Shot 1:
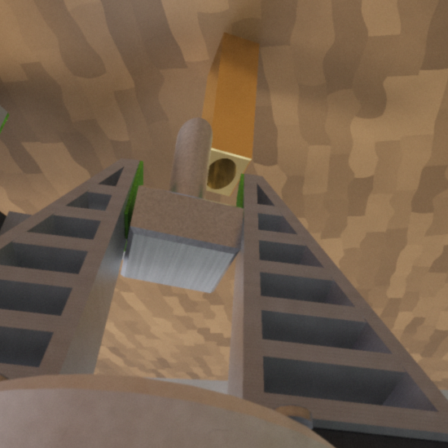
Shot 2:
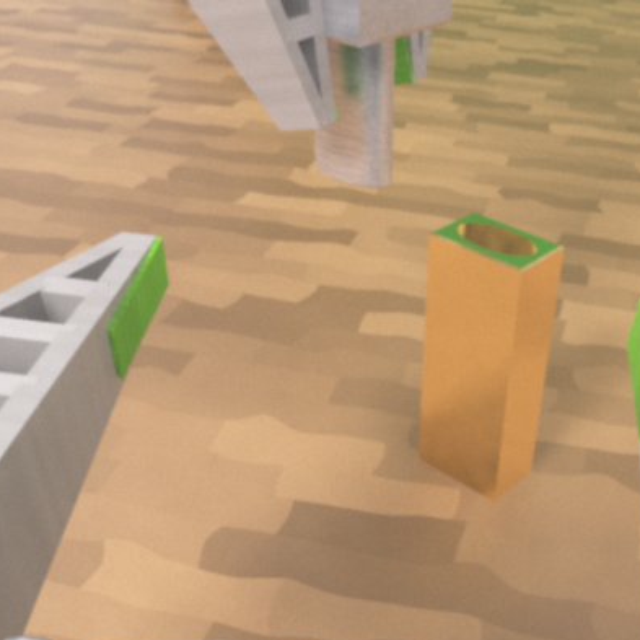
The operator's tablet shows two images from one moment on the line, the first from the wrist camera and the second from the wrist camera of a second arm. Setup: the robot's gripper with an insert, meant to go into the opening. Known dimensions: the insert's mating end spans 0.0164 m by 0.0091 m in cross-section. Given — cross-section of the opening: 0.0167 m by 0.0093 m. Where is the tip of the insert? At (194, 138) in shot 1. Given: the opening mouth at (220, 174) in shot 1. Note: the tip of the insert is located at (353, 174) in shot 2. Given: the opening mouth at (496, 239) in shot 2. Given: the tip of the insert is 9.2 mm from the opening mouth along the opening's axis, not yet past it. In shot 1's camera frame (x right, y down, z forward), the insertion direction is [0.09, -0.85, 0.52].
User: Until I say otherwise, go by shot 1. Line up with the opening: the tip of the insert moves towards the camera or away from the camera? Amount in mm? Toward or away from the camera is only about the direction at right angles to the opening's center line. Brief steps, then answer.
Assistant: Shot 1: leading end at (194, 138), opening at (220, 174)
Shot 2: leading end at (353, 174), opening at (496, 239)
Let g be the gap along the axis, d the offset away from shot 1's camera, and s the offset to the right in shot 1
s ≈ -8.6 mm
In shot 1 it looks -8.6 mm out along the axis: 0.79 g + 0.62 d + 0.02 s = -8.6
In shot 2 it looks -26.7 mm across the axis (right is positive): 0.92 d + 0.38 s = -26.7
Solving: g = 9.3 mm, d = -25.5 mm
=> away, 25.5 mm
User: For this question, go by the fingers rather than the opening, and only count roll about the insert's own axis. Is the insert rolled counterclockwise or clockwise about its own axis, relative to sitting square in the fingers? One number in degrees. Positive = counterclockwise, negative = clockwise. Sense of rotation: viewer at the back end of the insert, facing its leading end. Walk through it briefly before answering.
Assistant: Across its leading end, its midline runs from (179, 134) to (209, 141)
Square in the fingers, that would run from (179, 136) to (209, 140)
So it's rolled about 10° clockwise
=> -10
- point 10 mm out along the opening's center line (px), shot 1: (217, 200)
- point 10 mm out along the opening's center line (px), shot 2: (501, 187)
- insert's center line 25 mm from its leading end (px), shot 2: (352, 28)
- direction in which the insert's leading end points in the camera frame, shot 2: [-0.06, 0.81, 0.58]
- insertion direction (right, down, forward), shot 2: [-0.06, 0.81, 0.58]
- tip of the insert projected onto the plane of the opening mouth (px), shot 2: (353, 222)
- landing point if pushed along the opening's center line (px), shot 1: (198, 112)
